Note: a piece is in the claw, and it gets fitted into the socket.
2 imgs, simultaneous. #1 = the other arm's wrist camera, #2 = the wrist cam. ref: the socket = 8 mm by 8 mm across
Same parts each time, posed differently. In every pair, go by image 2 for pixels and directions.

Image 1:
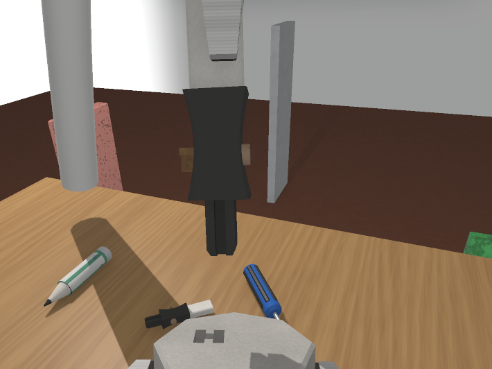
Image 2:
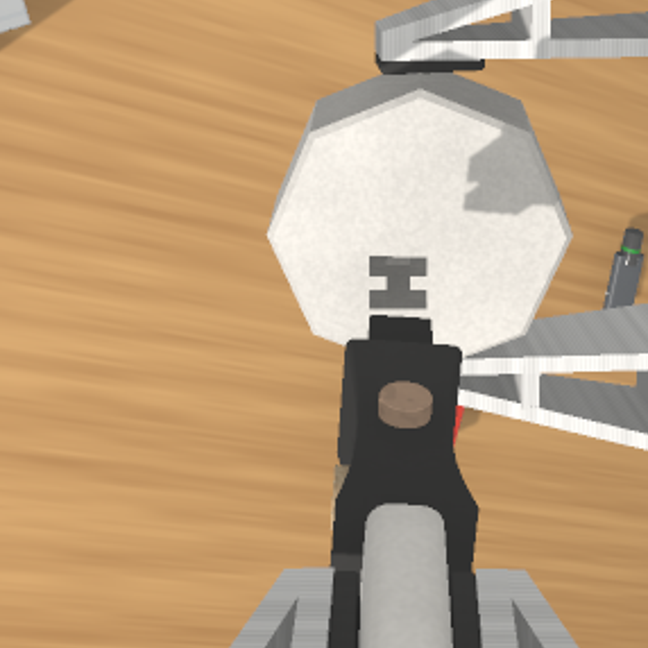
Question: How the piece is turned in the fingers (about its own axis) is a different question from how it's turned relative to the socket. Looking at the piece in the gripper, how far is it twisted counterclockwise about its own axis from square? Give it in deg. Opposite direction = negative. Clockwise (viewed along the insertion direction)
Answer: -5
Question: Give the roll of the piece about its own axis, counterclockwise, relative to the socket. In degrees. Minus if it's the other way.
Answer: -5
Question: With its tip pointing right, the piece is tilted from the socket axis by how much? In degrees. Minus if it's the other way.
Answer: -1
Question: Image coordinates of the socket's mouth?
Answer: [398, 283]
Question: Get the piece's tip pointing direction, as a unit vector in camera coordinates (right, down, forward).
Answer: [0.00, -0.28, 0.96]

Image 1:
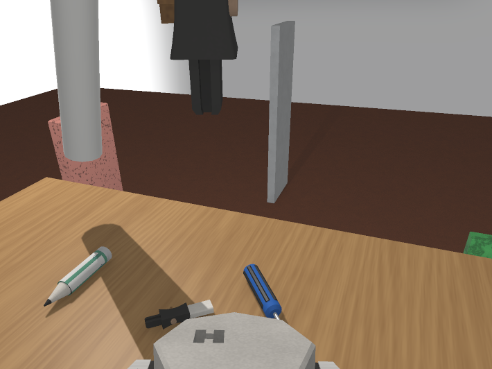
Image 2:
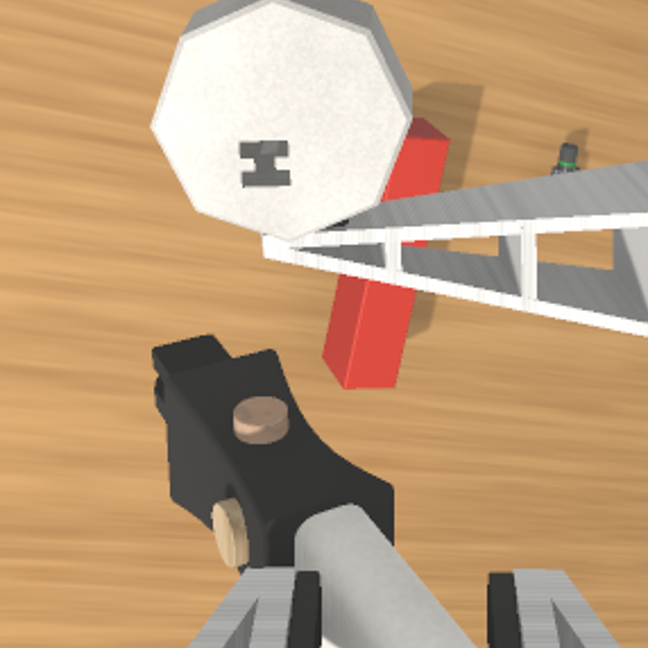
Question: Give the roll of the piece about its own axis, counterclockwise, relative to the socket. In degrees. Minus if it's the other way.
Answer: -2
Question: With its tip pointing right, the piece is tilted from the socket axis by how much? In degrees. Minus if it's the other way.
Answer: -27
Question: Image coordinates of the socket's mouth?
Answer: [264, 163]
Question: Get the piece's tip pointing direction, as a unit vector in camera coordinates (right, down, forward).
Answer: [-0.47, -0.24, 0.85]

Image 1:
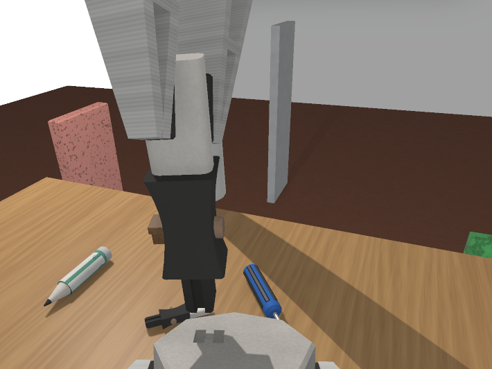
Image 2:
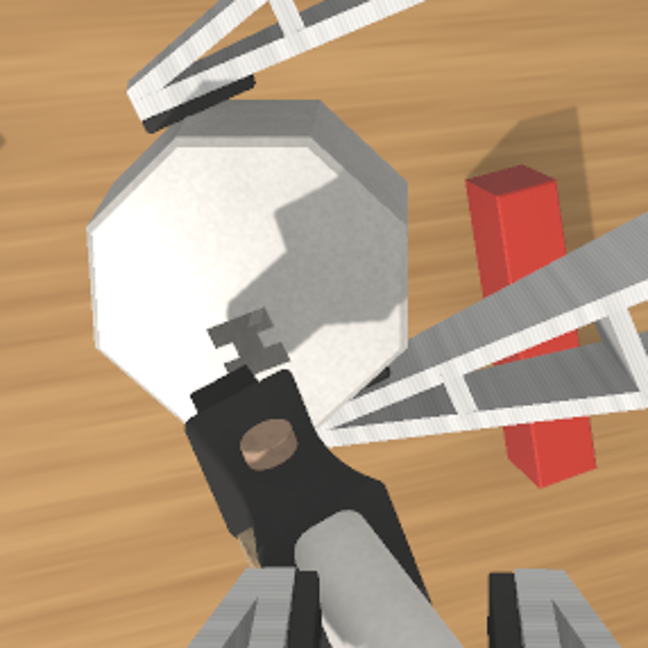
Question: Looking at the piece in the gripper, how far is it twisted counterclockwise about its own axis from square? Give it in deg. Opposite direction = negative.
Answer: 20
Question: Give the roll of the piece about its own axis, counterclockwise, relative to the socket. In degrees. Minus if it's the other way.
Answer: -4
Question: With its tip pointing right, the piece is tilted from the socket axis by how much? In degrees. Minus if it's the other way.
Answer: -21
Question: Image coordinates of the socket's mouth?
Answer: [248, 345]
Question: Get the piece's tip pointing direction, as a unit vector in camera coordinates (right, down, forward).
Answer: [-0.39, -0.14, 0.91]

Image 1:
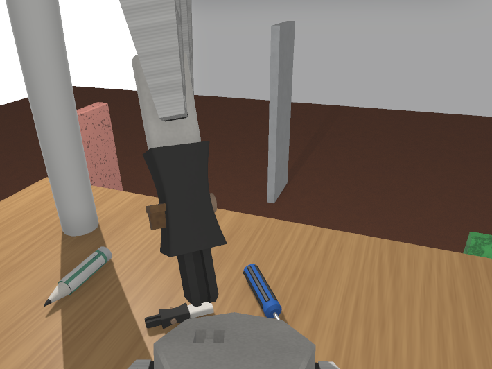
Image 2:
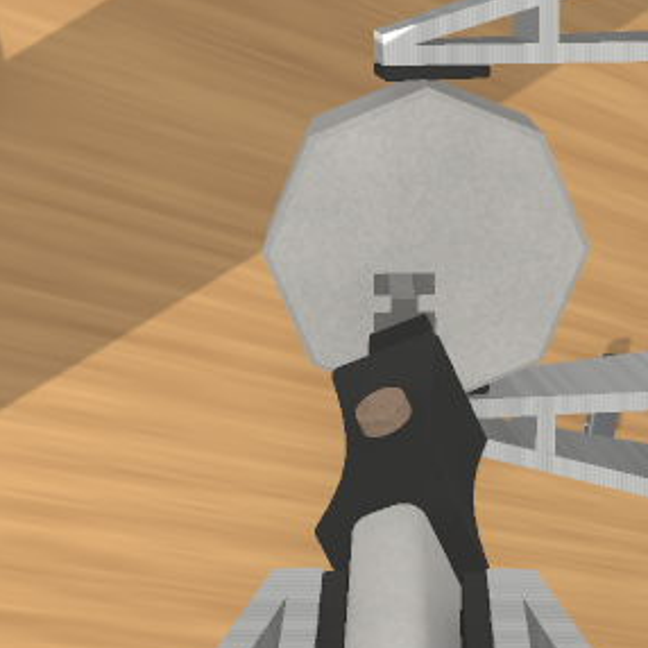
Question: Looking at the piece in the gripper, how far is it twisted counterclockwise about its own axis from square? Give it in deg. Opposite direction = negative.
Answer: 23
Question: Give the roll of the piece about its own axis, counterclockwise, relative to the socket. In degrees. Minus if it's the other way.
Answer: 23
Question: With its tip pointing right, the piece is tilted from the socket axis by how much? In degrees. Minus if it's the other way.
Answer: 4
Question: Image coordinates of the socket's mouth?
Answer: [404, 303]
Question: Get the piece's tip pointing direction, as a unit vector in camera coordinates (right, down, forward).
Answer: [0.01, -0.27, 0.96]

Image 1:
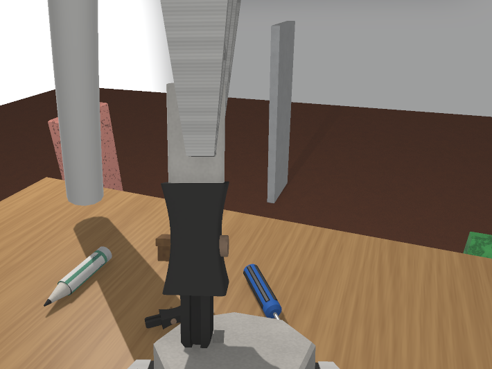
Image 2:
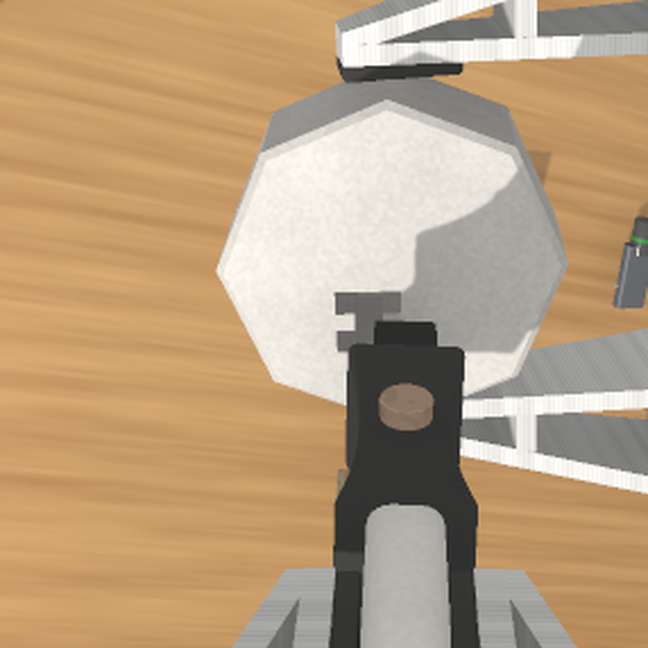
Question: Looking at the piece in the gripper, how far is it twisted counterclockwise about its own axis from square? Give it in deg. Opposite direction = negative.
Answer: -2
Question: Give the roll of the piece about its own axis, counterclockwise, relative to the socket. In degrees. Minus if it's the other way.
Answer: -3
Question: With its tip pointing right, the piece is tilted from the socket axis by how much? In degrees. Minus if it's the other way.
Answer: 0
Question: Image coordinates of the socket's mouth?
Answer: [368, 321]
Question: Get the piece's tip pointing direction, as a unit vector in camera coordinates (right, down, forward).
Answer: [0.01, -0.27, 0.96]

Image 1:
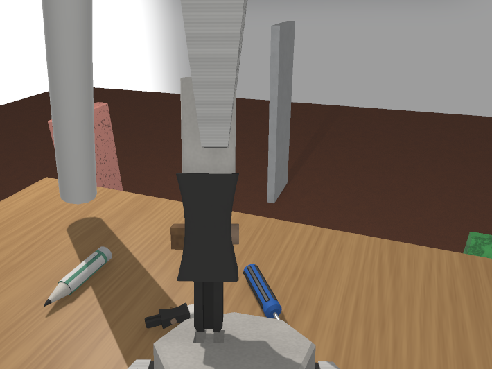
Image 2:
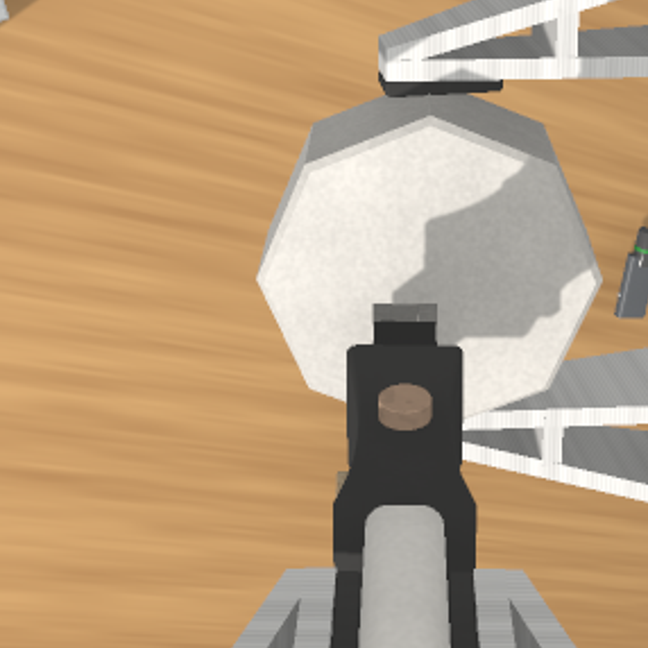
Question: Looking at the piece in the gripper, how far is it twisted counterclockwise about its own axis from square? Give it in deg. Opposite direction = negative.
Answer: 0
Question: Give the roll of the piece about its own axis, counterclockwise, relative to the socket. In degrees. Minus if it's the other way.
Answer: 0
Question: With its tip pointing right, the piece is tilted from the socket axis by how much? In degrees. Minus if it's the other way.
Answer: 0
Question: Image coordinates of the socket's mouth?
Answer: [405, 332]
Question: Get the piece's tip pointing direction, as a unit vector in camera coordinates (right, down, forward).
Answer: [0.01, -0.27, 0.96]
